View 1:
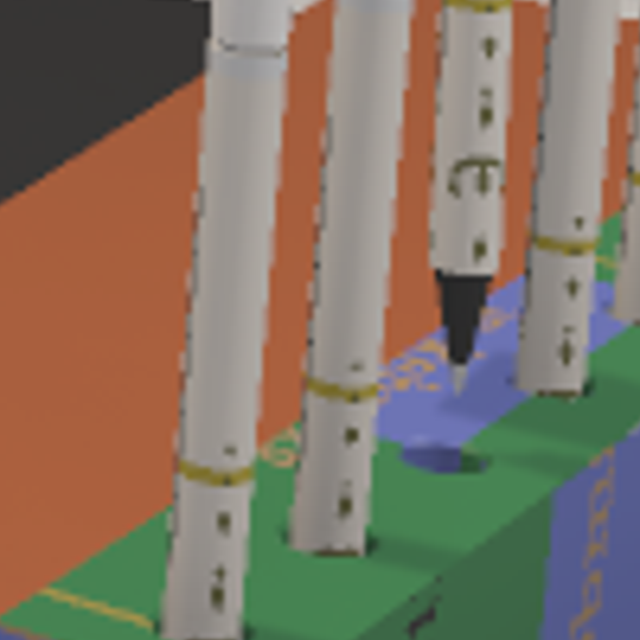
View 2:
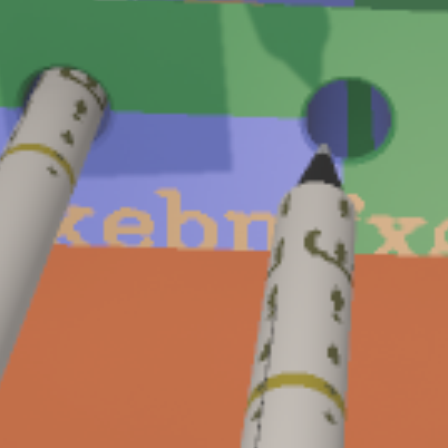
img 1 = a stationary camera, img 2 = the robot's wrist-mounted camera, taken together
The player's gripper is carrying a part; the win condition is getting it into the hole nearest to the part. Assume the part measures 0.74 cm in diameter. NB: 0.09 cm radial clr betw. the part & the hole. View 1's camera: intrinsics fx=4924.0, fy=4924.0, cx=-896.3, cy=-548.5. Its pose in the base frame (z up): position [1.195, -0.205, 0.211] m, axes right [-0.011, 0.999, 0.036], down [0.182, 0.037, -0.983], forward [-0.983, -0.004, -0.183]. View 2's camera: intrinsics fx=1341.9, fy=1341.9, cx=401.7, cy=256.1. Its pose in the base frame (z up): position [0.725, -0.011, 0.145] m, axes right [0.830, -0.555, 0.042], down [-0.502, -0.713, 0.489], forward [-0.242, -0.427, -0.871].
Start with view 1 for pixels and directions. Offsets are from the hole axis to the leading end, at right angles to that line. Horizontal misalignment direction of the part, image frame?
right
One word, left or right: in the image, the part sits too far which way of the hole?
right
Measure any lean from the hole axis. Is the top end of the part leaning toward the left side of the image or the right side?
Left side
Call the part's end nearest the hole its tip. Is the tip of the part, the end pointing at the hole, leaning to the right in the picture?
Yes
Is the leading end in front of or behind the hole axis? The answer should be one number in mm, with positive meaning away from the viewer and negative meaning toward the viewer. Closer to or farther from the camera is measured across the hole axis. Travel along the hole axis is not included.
2.4
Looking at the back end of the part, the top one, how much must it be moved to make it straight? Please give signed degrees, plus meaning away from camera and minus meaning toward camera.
-3°
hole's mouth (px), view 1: [443, 456]
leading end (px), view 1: [457, 392]
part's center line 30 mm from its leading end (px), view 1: [470, 120]
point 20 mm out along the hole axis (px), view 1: [459, 279]
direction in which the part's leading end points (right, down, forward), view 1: [-0.01, 0.99, 0.12]
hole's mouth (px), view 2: [348, 121]
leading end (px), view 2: [324, 146]
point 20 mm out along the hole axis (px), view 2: [349, 207]
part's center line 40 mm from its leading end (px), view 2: [298, 388]
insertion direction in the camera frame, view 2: [-0.04, -0.49, 0.87]
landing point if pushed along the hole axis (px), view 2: [324, 120]
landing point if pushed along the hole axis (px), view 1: [452, 449]
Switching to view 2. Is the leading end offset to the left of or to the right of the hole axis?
left
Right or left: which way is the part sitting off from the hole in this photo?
left
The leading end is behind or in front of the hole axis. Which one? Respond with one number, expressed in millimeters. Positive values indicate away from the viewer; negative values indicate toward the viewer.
-0.1
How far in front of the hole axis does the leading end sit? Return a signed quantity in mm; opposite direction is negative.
0.1
